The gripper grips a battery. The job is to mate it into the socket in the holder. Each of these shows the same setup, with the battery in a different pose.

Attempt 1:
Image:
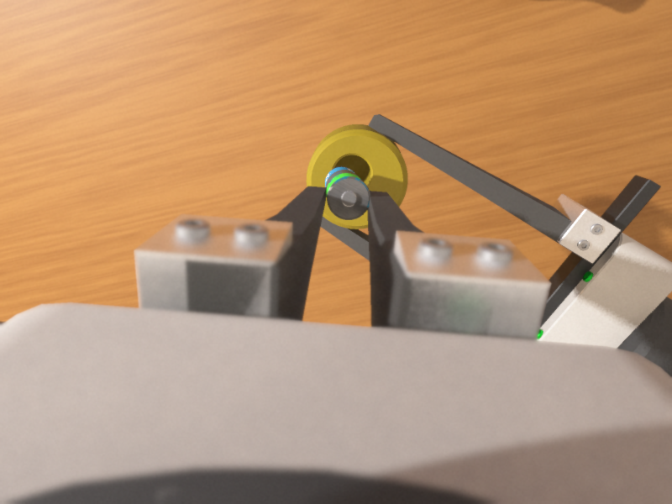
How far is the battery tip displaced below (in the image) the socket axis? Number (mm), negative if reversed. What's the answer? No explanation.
2

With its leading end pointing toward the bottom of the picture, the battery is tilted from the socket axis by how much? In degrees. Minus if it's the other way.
8

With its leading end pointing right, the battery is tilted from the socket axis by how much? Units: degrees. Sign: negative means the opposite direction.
-4
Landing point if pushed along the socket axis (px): (342, 177)

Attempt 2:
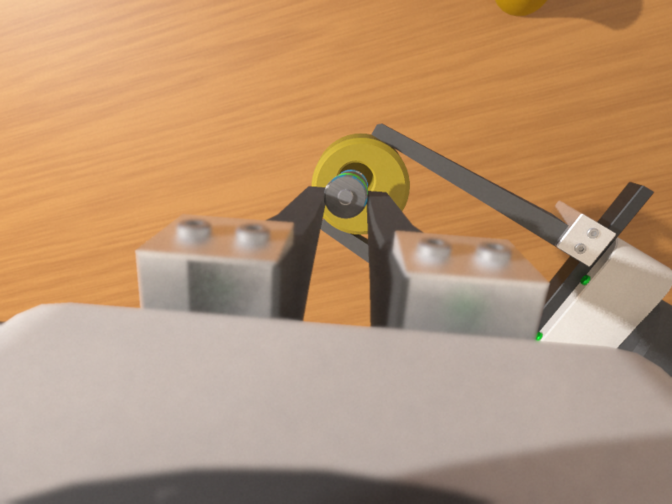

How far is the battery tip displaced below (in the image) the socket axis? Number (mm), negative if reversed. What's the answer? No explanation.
-1

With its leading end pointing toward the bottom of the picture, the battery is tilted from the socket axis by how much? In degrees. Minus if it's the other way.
9

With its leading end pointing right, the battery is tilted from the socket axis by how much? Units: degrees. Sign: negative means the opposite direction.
2
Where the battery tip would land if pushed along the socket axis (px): (351, 178)

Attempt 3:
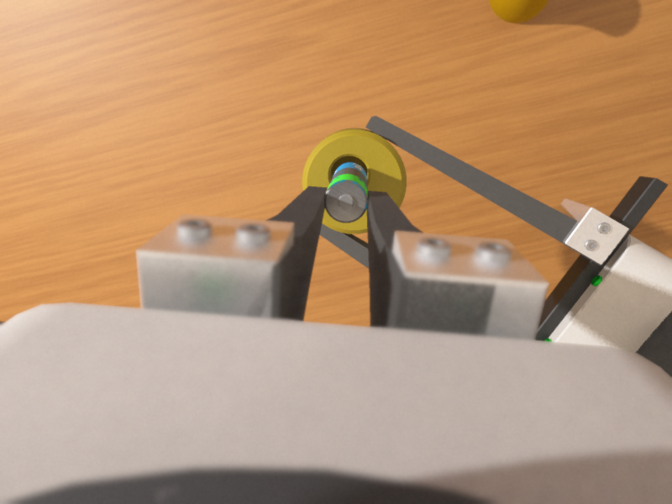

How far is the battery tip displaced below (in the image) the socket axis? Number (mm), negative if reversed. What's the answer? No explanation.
1

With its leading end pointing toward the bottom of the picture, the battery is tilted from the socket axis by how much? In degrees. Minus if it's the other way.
0

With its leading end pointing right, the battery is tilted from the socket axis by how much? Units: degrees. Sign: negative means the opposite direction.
1
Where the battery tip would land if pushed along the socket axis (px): (350, 177)
